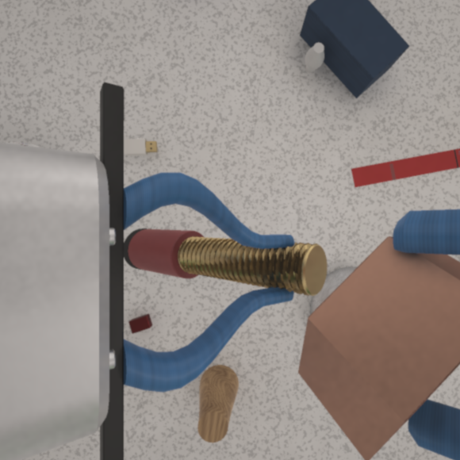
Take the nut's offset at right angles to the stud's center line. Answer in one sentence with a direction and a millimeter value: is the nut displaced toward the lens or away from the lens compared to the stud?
It is displaced 45.5 mm toward the lens.
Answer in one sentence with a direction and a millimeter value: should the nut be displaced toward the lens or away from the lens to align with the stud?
It should be displaced 45.5 mm away from the lens.
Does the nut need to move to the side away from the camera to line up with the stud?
Yes
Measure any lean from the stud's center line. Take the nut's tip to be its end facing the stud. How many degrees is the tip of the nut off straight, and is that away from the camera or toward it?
4°, away from the camera
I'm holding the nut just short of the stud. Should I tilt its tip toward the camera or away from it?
Toward the camera.
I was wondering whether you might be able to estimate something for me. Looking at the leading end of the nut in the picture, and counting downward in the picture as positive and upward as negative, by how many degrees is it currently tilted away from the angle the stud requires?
-32°
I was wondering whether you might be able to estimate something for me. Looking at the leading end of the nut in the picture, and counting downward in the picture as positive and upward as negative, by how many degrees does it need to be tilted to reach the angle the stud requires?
+32°
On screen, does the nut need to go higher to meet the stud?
Yes
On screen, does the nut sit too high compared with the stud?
No
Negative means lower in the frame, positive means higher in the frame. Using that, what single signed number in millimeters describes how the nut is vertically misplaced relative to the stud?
-8.8 mm
